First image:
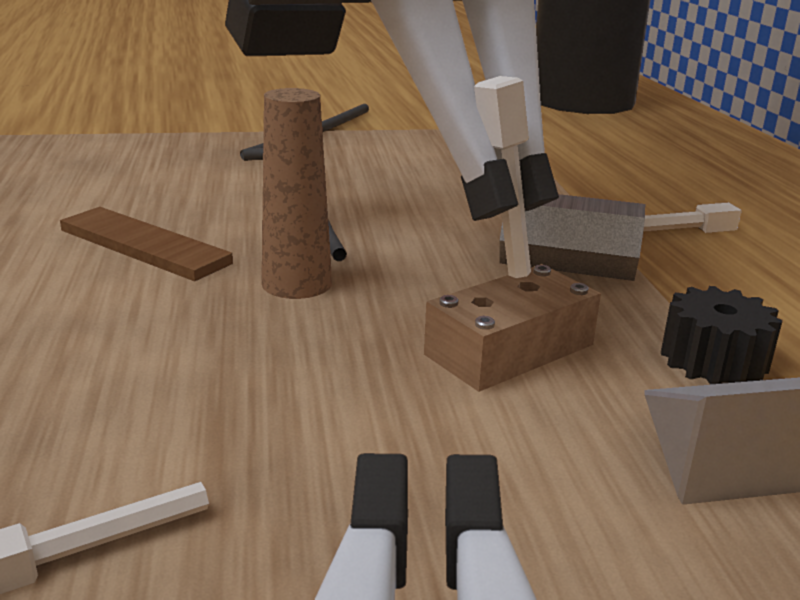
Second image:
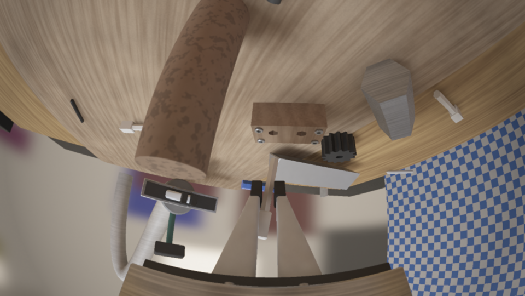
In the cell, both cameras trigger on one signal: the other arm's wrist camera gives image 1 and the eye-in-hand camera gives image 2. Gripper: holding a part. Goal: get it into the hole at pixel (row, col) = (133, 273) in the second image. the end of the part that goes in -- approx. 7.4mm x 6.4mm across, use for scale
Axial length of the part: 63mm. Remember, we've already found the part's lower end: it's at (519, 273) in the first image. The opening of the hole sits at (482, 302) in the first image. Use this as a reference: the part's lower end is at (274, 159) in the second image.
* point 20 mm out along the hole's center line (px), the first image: (487, 249)
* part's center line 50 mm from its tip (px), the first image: (502, 122)
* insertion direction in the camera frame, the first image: [-0.03, 0.89, 0.46]
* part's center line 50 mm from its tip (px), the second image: (262, 220)
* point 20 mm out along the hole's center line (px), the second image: (272, 157)
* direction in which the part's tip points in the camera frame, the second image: [0.19, -0.84, 0.51]
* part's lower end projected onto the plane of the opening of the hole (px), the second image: (275, 141)
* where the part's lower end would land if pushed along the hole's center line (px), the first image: (515, 317)
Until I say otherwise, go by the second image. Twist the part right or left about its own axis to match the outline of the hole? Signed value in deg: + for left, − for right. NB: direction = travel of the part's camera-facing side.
3
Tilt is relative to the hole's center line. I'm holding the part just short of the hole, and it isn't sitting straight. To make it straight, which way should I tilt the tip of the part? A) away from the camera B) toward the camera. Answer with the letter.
B
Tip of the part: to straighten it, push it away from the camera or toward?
Toward
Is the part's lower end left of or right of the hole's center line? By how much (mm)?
right, 2.1 mm
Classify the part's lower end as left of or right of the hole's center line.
right
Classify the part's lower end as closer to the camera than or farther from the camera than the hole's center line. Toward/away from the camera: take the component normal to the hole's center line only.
farther
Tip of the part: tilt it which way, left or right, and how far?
7° to the left
